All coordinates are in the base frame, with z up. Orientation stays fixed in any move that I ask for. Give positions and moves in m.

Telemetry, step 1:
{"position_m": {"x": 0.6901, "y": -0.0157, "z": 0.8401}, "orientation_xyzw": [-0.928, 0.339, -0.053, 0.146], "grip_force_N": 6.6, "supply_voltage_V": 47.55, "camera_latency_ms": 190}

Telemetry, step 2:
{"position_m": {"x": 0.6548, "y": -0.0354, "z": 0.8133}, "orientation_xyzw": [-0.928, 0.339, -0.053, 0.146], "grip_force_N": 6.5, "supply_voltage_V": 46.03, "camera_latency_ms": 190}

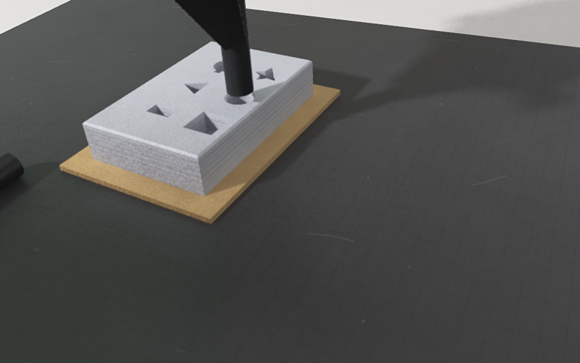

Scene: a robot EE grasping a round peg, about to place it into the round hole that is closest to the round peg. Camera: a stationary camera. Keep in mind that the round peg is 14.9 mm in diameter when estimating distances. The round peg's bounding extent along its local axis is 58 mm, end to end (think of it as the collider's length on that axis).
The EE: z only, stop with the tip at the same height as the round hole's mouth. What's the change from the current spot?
{"x": 0.0000, "y": 0.0000, "z": -0.0069}

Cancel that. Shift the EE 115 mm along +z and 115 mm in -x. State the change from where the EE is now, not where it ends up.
{"x": -0.1150, "y": 0.0000, "z": 0.1150}
